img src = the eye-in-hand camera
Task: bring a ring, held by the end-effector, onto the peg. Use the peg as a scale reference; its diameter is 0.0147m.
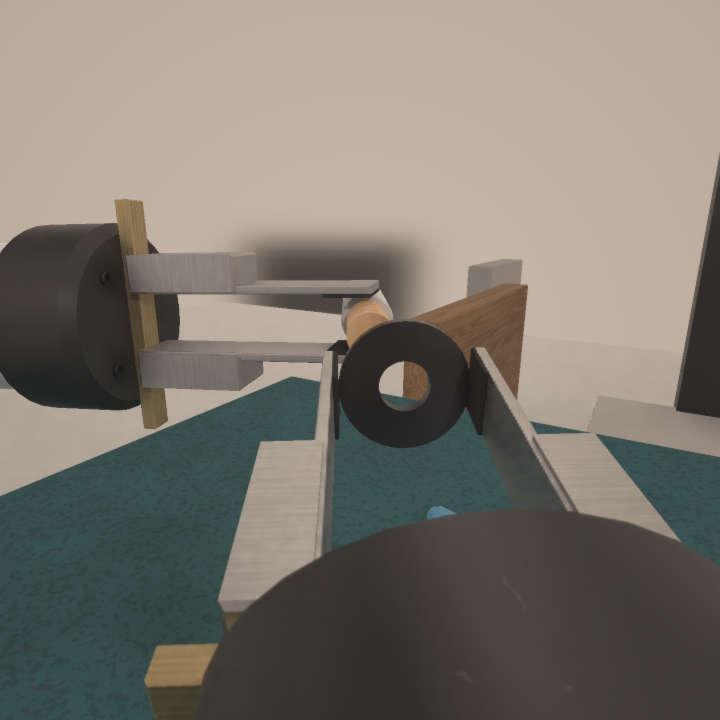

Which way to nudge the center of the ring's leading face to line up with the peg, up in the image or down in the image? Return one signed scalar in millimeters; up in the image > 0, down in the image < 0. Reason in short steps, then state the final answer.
Leading end at [403, 382], peg at [370, 336]
Gap along the axis ≈ 0.5 mm
Pushed straight on, it lands at [402, 381]
Its miss has a component of 45.3 px down in the image
Scale that way ≈ 3.15 px/mm
Offset = 45.3 / 3.15 = 14.4 mm
So: 14.4
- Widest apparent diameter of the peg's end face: 48 px
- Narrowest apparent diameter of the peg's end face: 47 px
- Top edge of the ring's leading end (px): [404, 318]
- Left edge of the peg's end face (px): [346, 336]
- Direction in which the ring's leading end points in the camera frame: [-0.02, -0.24, 0.97]
